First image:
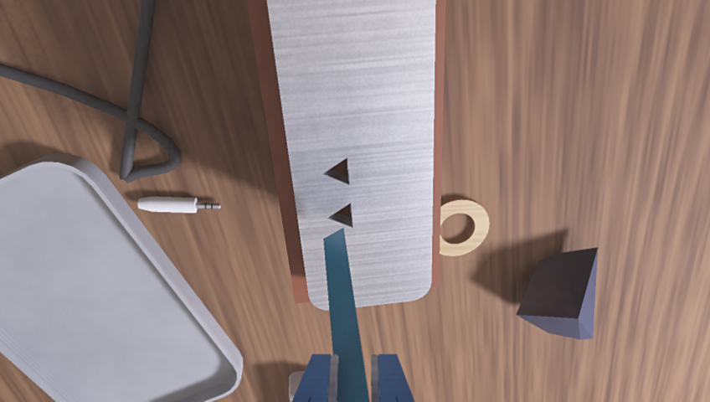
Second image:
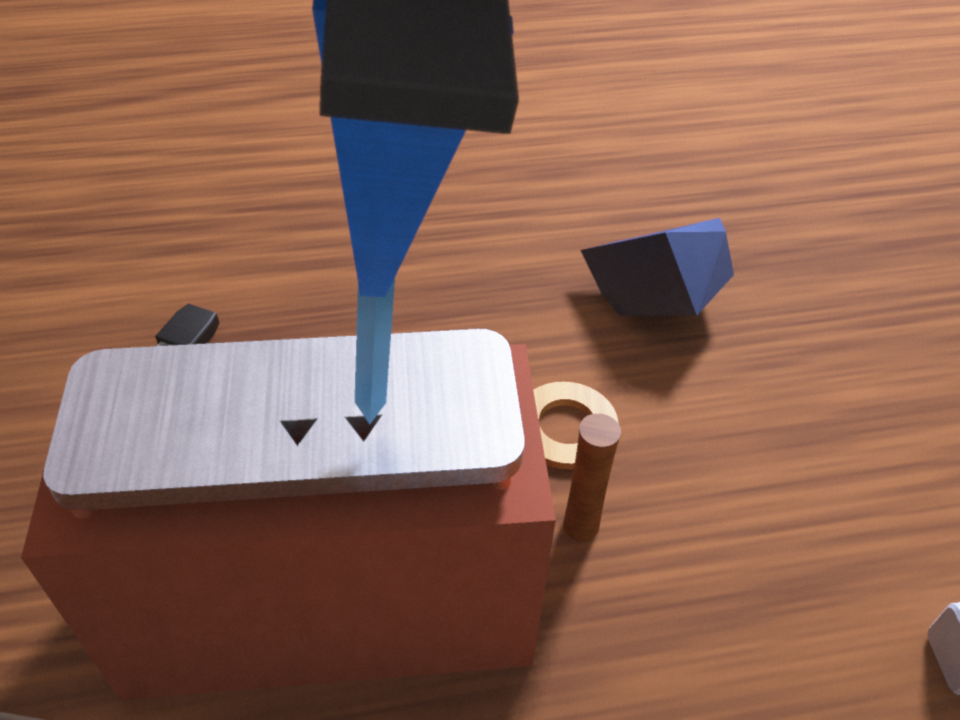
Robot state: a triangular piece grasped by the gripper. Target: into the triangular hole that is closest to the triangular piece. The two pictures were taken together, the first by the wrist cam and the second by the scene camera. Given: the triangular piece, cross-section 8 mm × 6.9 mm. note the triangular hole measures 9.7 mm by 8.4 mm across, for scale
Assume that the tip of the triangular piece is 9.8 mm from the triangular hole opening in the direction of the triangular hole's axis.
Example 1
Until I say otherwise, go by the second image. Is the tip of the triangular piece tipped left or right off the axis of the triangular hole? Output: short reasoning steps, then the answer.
Tip at [370, 409]
30 mm back along its center line: [374, 326]
If it were straight, that would be at [361, 327]
The difference has a component of 13.0 px right
At about 4.45 px/mm, that's 13.0 / 4.45 = 2.9 mm
Its back end leans asin(2.9 / 30) = 6° that way, so its tip points left
Final answer: left
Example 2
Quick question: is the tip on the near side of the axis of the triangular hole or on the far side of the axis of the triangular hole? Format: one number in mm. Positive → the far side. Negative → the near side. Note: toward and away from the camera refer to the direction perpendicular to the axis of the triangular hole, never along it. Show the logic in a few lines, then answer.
The second image: tip at [370, 409], triangular hole at [363, 424]
The first image: tip at [337, 237], triangular hole at [343, 216]
Let g be the gap along the axis, d the offset away from the second image's camera, and s the offset to the right in the second image
s ≈ 2.1 mm
In the second image it looks 3.4 mm out along the axis: 0.61 g + 0.79 d - 0.01 s = 3.4
In the first image it looks -3.3 mm across the axis (right is positive): 1.0 d + 0.01 s = -3.3
Solving: g = 9.9 mm, d = -3.3 mm
Final answer: -3.3
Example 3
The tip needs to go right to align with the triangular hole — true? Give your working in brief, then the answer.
Tip at [370, 409], triangular hole at [363, 424]
Gap along the axis ≈ 9.8 mm
Pushed straight in, it lands at [372, 433]
Its miss has a component of 8.1 px right
Scale that way ≈ 3.89 px/mm
Offset = 8.1 / 3.89 = 2.1 mm
Final answer: no
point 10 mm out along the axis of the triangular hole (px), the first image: [346, 230]
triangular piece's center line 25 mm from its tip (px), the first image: [343, 290]
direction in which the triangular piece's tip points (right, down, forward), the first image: [-0.11, -0.54, 0.84]
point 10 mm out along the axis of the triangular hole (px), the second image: [360, 400]
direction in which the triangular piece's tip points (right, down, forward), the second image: [-0.12, 0.67, 0.74]
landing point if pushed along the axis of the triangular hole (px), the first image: [335, 223]
